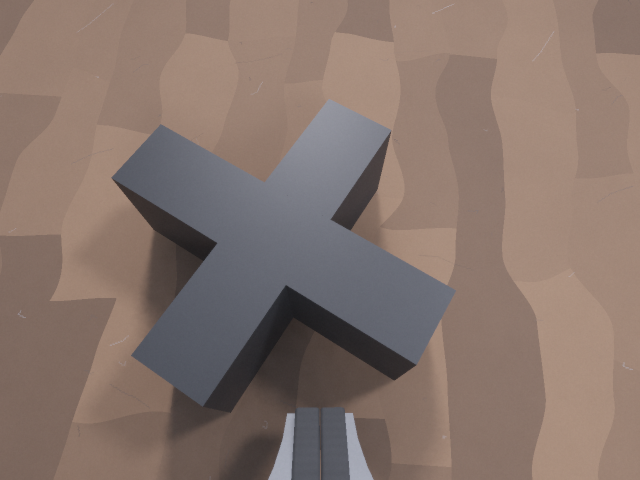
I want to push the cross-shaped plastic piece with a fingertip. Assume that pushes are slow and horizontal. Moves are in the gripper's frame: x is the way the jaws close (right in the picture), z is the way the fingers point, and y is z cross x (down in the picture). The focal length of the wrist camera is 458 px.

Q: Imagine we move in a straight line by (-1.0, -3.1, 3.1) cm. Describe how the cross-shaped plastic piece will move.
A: It slides along with almost no turn.
